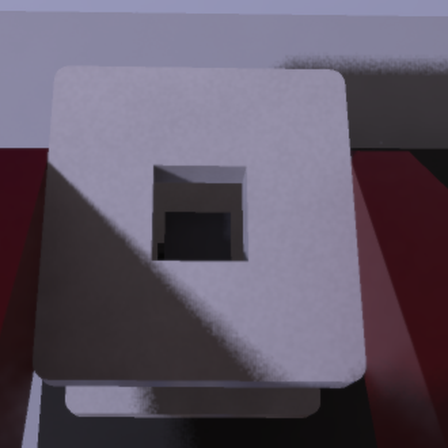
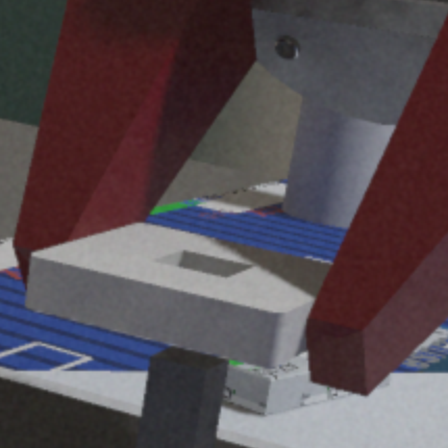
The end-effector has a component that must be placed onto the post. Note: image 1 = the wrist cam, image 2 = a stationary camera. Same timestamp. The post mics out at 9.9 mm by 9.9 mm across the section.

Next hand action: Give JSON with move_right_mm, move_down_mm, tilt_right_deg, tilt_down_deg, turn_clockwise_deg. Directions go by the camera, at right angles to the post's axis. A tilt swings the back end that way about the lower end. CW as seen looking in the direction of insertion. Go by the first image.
{"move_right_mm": 0.1, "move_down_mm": 0.9, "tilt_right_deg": 0, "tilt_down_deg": 0, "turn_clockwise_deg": 0}

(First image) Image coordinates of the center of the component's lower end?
(197, 227)

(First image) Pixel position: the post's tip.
(197, 245)

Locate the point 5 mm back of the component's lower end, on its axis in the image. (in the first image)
(199, 218)

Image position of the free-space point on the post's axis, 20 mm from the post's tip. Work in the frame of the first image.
(201, 211)

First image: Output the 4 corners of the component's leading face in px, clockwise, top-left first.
(60, 86), (334, 90), (355, 388), (38, 386)

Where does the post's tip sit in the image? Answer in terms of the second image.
(190, 357)

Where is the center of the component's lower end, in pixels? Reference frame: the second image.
(196, 314)

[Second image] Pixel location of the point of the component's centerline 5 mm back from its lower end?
(200, 284)

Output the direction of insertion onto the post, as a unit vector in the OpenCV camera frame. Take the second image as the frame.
[-0.12, 0.94, 0.33]

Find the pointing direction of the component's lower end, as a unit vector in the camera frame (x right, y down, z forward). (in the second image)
[-0.11, 0.94, 0.33]

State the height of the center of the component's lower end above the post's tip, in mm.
7.4

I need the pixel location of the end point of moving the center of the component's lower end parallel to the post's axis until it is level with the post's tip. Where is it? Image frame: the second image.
(188, 358)

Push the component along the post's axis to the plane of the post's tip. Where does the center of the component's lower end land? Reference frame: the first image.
(196, 239)

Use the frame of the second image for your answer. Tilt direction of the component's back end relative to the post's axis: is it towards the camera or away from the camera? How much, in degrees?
0.3° away
